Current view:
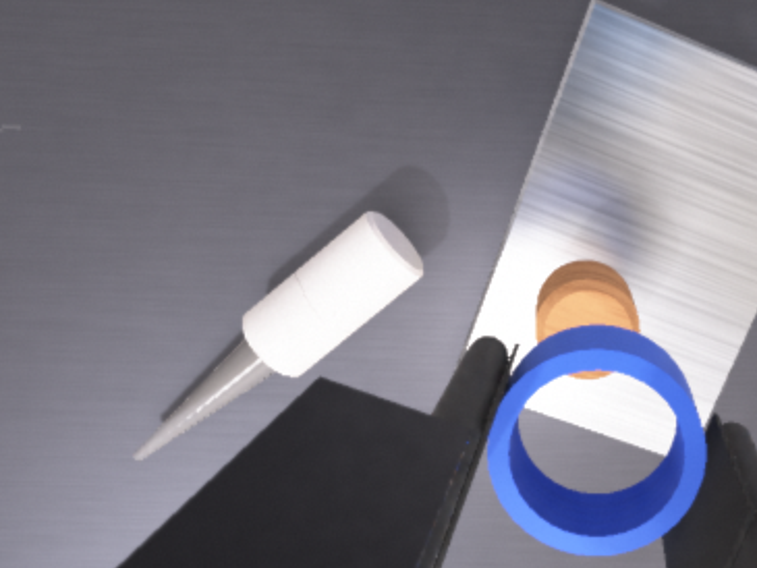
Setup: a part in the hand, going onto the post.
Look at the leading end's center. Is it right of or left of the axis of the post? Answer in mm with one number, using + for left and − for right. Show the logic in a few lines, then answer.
Leading end at (597, 419), post at (588, 333)
Gap along the axis ≈ 45.8 mm
Pushed straight on, it lands at (585, 338)
Its miss has a component of 2.8 px left
Scale that way ≈ 4.7 px/mm
Offset = 2.8 / 4.7 = 0.6 mm
=> 0.6
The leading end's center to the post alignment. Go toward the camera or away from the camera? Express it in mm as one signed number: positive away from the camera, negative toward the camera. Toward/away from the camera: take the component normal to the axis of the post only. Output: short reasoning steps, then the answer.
Leading end at (597, 419), post at (588, 333)
Gap along the axis ≈ 45.8 mm
Pushed straight on, it lands at (585, 338)
Its miss has a component of 4.6 px away from the camera
Scale that way ≈ 4.48 px/mm
Offset = 4.6 / 4.48 = 1.0 mm
=> -1.0
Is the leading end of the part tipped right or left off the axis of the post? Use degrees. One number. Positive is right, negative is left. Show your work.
Leading end at (597, 419)
10 mm back along its center line: (596, 439)
If it were straight, that would be at (600, 443)
The difference has a component of 2.8 px left
At about 6.3 px/mm, that's 2.8 / 6.3 = 0.4 mm
Its back end leans asin(0.4 / 10) = 2° that way, so its leading end points right
=> 2
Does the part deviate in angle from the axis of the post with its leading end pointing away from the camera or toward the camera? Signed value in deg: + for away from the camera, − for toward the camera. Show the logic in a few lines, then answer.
If it were straight, the part would be seen about 22° from end-on
It's seen about 18° from end-on
Its back end leans 22 - 18 = 4° toward the camera, so its leading end points away from the camera
=> 4
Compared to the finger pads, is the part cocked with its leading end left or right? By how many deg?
0°
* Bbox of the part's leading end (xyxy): [499, 324, 695, 510]
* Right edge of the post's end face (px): (631, 327)
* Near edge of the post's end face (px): (582, 291)
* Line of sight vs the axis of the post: 17°
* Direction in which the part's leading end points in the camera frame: [0.00, -0.25, 0.97]
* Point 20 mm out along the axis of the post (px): (592, 363)
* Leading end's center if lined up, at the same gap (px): (599, 413)
